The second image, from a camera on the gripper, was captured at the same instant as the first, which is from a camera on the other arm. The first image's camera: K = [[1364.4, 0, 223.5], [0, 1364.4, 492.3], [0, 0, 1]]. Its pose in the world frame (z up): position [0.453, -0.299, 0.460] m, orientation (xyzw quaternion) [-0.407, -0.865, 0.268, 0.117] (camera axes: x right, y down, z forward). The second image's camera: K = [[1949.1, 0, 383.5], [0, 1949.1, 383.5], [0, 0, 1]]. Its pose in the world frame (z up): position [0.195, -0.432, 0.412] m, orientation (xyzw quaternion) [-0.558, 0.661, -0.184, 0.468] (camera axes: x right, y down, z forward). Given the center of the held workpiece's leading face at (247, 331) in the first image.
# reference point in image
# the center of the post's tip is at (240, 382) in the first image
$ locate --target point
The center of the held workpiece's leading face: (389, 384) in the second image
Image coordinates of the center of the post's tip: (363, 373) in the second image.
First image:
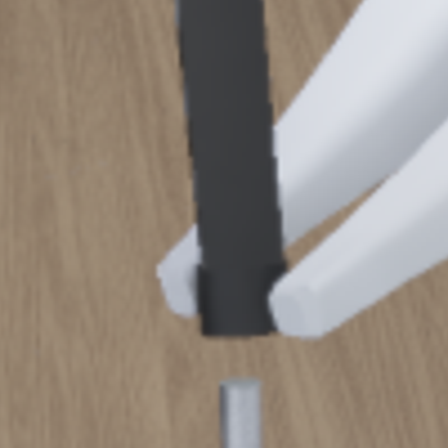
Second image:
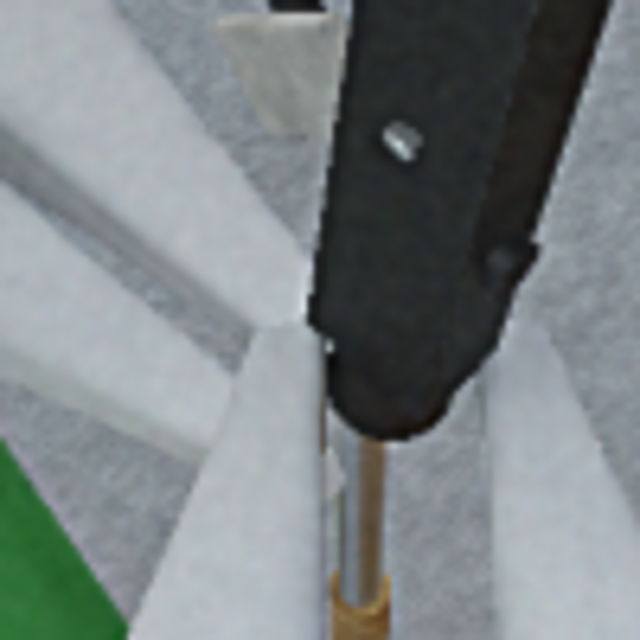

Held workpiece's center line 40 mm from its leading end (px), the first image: (219, 30)
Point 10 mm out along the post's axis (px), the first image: (238, 310)
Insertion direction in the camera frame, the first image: [0.03, 0.95, 0.31]
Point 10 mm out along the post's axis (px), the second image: (364, 325)
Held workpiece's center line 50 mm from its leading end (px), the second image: (461, 83)
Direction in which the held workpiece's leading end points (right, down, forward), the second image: [-0.11, 0.47, 0.88]
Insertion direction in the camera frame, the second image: [-0.02, 0.47, 0.88]
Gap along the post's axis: 6.1 mm
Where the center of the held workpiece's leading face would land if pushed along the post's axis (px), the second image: (387, 412)
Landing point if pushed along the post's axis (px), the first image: (248, 374)
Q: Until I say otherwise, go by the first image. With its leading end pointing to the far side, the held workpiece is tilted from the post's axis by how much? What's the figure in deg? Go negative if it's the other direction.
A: -3.7
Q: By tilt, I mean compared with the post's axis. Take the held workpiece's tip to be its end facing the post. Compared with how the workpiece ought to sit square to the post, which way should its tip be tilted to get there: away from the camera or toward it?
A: Away from the camera
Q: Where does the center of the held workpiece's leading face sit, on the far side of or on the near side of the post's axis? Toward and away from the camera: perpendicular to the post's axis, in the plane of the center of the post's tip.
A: Far side
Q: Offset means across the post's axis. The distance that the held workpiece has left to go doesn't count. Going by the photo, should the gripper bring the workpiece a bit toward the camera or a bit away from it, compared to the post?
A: A bit toward the camera, 5.1 mm.
